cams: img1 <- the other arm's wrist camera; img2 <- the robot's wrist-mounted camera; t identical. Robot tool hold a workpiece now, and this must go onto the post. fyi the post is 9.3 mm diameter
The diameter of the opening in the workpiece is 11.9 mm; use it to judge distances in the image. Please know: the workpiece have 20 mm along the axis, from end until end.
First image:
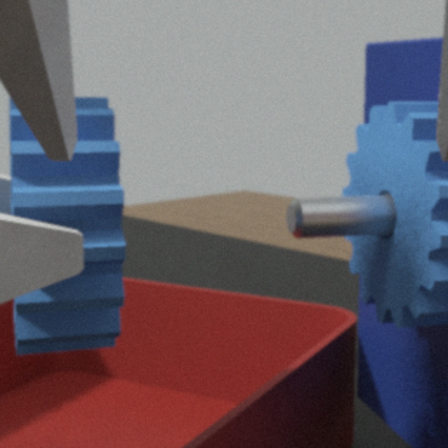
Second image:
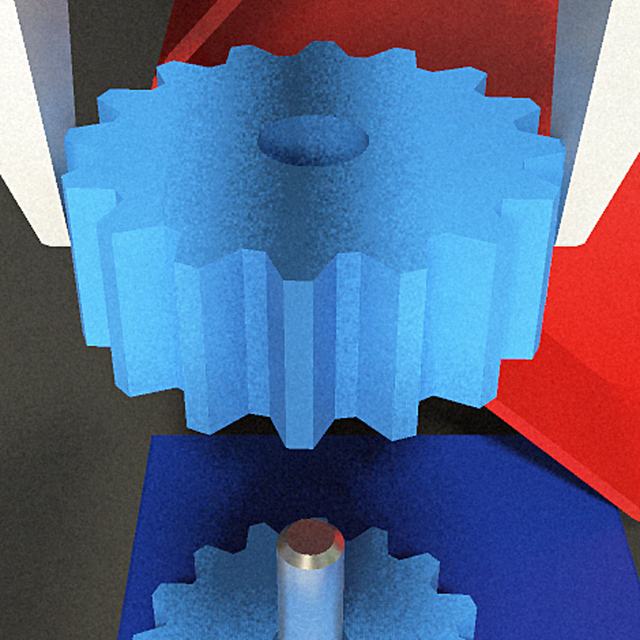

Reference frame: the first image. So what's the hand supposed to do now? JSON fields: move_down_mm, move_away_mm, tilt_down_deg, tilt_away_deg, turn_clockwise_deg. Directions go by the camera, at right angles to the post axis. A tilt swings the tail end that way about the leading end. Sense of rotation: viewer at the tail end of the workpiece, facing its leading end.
{"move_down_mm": 1.1, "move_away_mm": -0.2, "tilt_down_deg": 0, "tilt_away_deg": 0, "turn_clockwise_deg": 0}
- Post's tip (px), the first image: [290, 218]
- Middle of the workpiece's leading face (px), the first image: [108, 221]
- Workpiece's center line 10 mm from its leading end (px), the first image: [60, 223]
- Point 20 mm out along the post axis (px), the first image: [205, 222]
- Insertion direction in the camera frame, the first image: [0.96, -0.03, 0.29]
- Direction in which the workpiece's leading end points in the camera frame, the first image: [0.96, -0.03, 0.29]
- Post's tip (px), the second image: [310, 536]
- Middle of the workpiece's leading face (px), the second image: [313, 292]
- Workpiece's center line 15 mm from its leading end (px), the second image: [313, 178]
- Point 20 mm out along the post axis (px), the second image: [310, 425]
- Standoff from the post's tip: 41.2 mm
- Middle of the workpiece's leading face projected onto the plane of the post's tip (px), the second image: [313, 542]
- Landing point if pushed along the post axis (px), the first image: [290, 214]
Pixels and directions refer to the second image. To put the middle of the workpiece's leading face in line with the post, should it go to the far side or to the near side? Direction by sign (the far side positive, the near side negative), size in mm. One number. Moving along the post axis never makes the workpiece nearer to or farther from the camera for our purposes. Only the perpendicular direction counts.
+1.0
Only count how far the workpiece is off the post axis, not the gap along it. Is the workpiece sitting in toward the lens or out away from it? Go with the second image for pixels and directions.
in
